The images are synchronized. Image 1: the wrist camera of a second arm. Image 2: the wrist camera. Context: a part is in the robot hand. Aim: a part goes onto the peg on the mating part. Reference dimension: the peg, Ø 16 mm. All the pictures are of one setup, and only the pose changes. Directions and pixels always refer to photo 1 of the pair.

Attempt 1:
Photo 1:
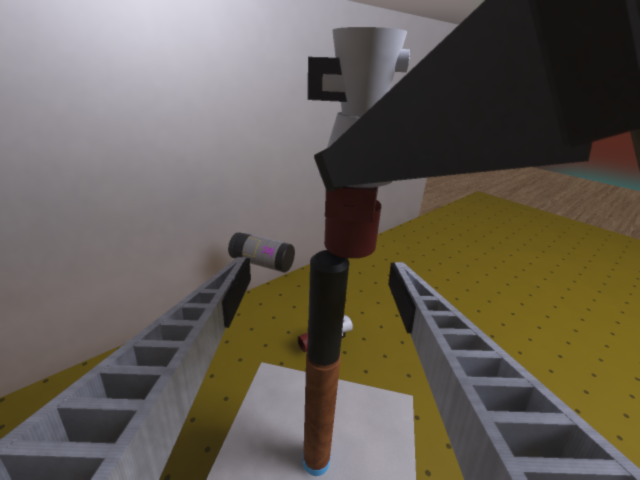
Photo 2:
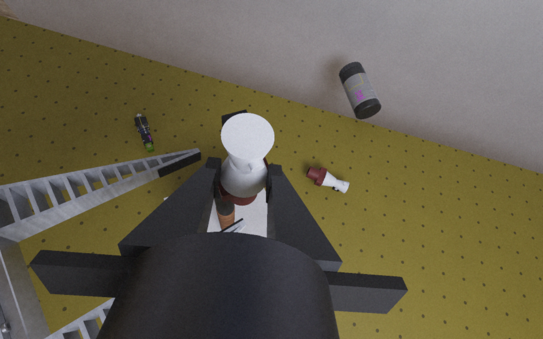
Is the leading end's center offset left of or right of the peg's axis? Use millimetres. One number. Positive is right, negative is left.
7.7
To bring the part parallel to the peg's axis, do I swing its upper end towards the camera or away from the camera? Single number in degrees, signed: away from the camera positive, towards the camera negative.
0
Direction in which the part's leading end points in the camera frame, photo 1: [-0.03, 0.87, 0.49]
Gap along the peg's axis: 0.3 mm

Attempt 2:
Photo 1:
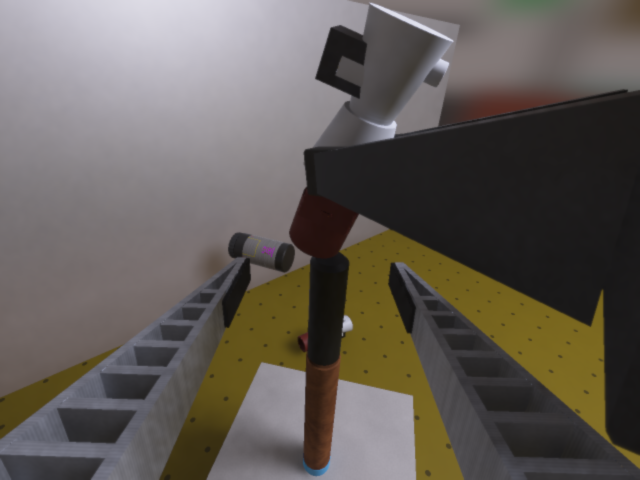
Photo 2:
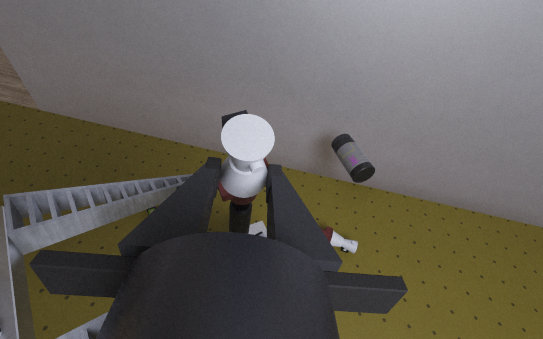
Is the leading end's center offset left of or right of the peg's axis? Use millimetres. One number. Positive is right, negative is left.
-6.4
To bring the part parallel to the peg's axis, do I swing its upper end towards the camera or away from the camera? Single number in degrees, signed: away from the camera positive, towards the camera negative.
12
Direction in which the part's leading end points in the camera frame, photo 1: [-0.32, 0.70, 0.63]
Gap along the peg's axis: 5.8 mm

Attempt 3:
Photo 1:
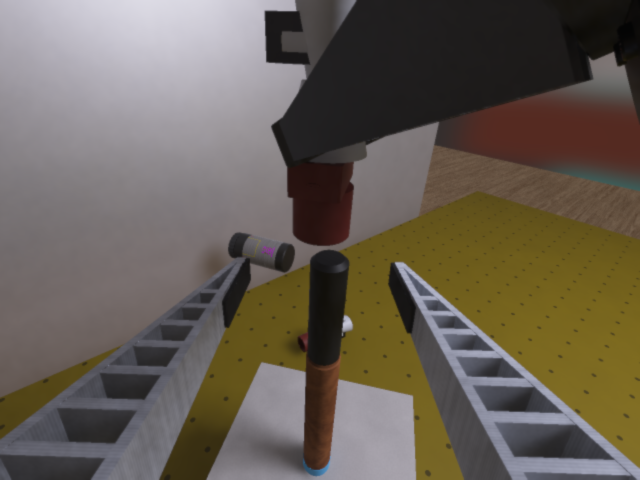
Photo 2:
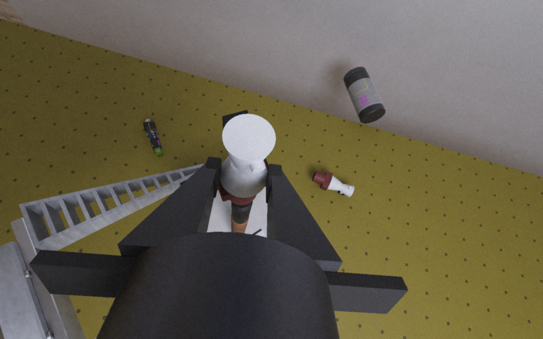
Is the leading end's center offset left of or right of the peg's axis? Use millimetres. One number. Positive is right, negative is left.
-4.2
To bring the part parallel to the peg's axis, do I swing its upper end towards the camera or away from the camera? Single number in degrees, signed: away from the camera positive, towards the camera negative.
-1
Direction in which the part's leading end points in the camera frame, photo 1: [-0.04, 0.88, 0.48]
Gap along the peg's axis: 10.3 mm

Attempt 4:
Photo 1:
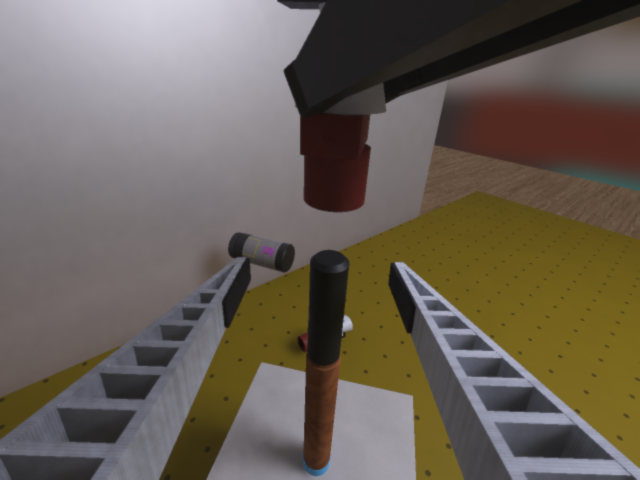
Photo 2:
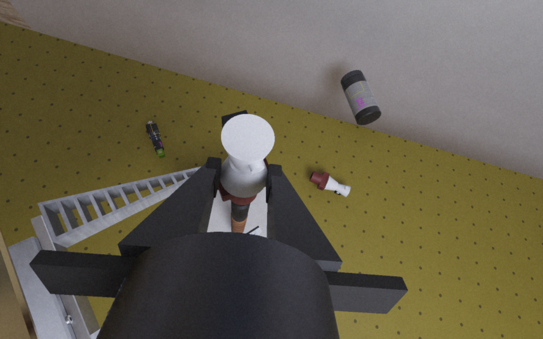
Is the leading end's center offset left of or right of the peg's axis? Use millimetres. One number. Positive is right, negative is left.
0.0
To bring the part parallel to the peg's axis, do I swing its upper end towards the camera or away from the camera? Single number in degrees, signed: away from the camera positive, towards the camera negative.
0
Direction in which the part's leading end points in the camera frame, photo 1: [-0.04, 0.87, 0.49]
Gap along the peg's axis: 24.7 mm

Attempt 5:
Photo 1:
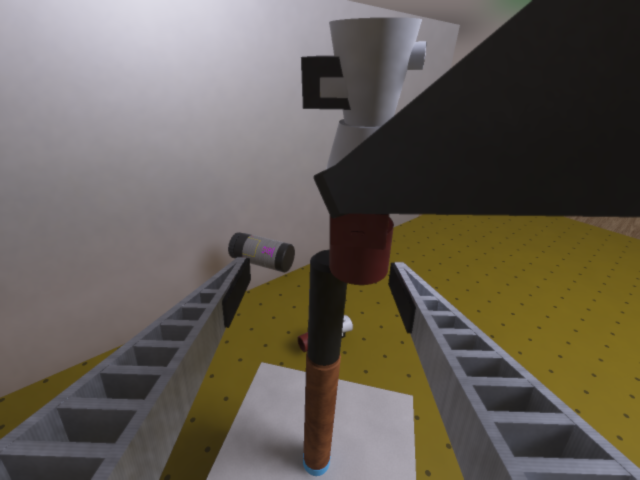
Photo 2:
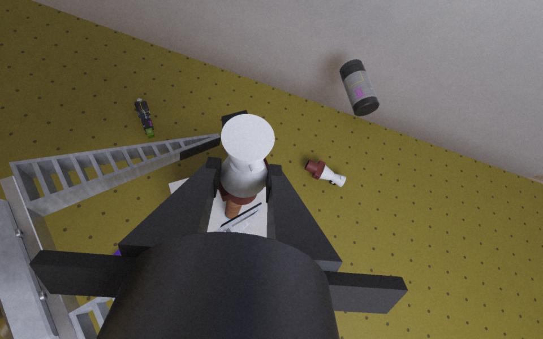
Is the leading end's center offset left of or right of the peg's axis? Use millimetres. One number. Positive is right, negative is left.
11.4
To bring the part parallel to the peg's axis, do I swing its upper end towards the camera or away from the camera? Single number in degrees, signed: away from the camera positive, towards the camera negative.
2
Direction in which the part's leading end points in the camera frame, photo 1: [0.01, 0.85, 0.52]
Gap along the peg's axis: 0.8 mm

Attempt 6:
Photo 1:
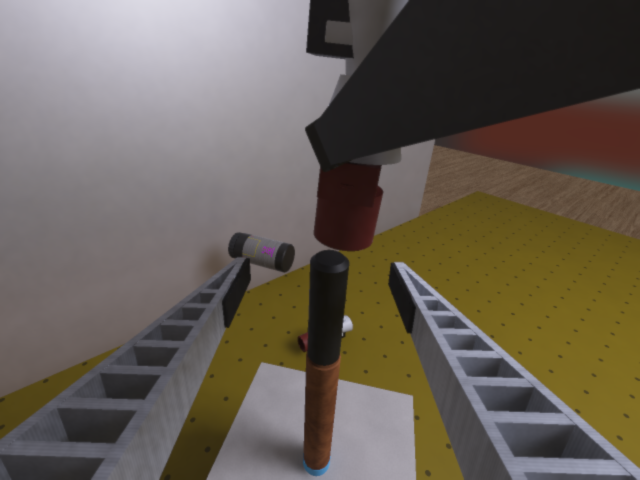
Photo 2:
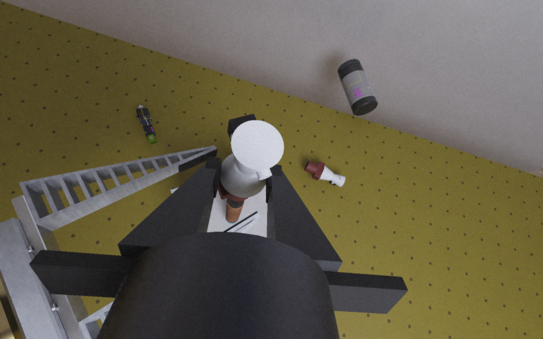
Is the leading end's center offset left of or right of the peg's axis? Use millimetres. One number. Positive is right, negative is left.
4.3
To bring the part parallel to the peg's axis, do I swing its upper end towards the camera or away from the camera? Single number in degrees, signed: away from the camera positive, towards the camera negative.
-1
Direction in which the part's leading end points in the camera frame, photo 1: [-0.11, 0.87, 0.47]
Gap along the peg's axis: 12.1 mm
